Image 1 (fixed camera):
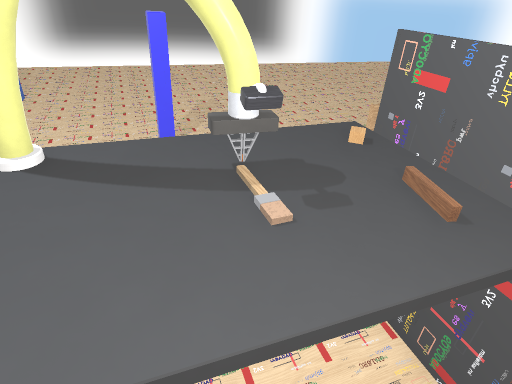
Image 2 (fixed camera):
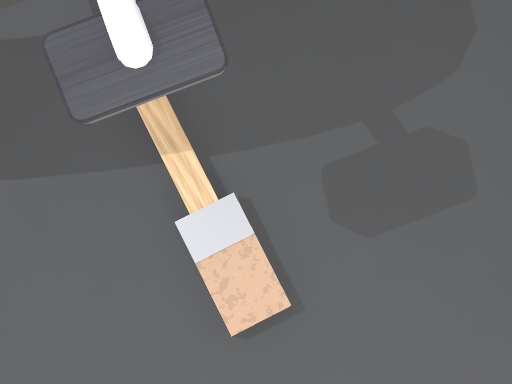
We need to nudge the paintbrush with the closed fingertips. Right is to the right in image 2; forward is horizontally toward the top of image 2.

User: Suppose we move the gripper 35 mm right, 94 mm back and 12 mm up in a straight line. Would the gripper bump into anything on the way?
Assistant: Yes.
